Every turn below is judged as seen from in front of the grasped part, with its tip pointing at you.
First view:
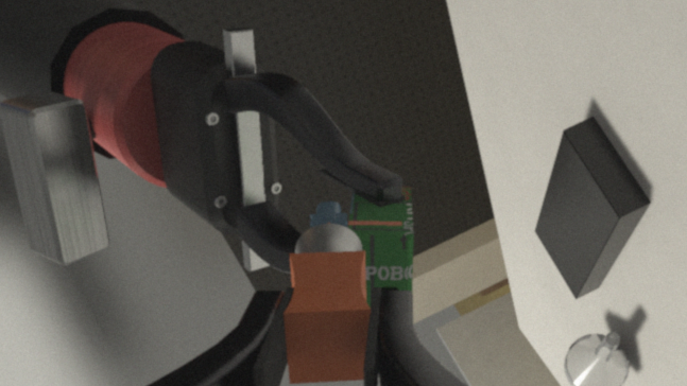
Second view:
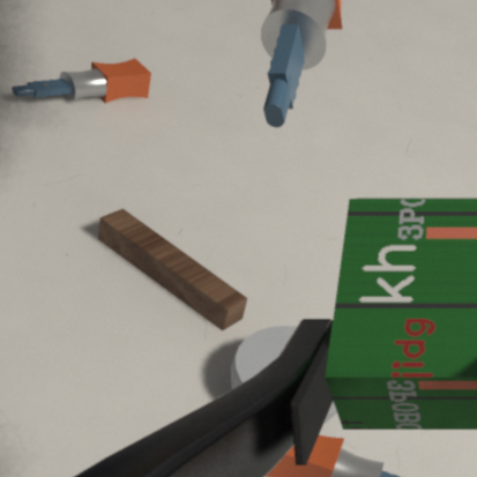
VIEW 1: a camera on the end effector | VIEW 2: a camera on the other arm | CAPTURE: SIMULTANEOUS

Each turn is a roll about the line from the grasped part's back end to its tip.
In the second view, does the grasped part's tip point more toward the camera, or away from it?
toward
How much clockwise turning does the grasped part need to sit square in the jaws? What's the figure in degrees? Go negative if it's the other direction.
0
